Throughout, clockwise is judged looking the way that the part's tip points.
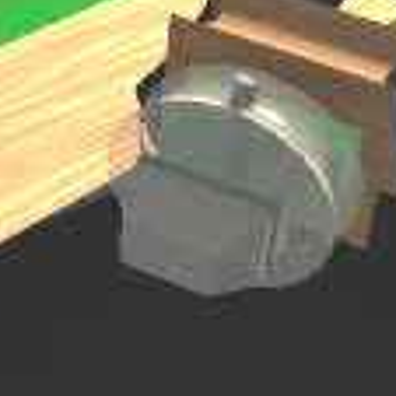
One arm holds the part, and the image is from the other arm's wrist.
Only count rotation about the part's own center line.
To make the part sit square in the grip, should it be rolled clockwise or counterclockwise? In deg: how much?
23° clockwise
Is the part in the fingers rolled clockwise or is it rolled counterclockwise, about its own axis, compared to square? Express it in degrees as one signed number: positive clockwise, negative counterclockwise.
-23
